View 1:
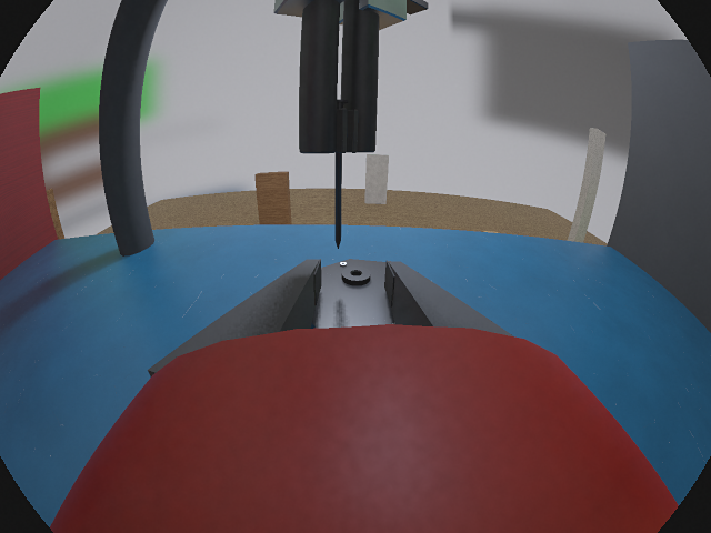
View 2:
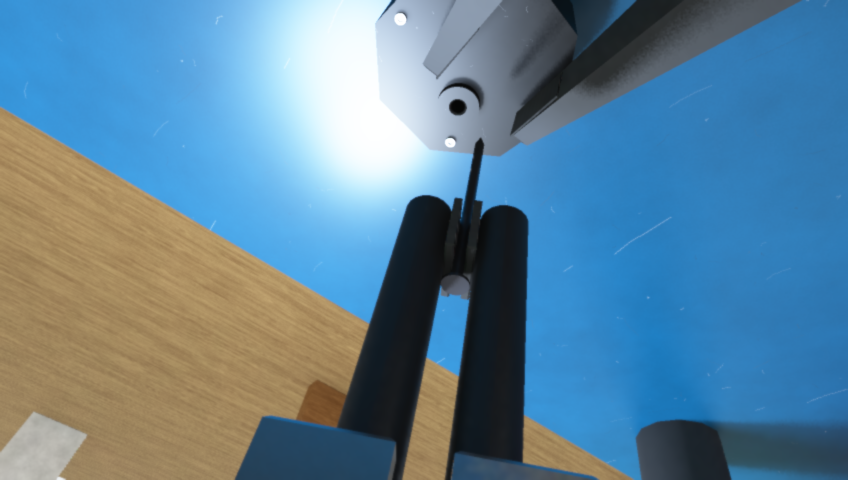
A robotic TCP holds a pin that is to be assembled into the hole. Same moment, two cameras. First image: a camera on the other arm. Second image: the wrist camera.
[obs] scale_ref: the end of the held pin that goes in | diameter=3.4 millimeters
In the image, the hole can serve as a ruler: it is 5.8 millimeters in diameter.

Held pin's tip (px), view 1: [338, 248]
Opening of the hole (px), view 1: [356, 273]
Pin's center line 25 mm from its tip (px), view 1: [338, 203]
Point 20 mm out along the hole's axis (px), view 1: [357, 241]
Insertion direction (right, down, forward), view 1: [-0.02, 0.88, 0.48]
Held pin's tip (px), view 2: [480, 137]
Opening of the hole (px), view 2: [457, 107]
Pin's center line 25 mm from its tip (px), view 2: [474, 175]
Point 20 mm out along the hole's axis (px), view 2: [451, 132]
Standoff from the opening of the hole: 17.3 mm
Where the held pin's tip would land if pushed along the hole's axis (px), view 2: [484, 115]
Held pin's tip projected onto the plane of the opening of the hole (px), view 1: [338, 276]
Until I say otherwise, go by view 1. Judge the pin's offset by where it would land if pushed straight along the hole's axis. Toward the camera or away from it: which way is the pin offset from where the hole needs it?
Toward
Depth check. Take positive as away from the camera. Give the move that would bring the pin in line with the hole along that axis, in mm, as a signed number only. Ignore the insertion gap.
+4.0
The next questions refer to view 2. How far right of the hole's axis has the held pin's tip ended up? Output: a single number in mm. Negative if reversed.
11.0
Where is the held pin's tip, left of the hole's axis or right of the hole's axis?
Right
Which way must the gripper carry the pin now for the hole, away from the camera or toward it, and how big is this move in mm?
Toward the camera, 1.2 mm.
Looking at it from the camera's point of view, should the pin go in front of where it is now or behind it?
front
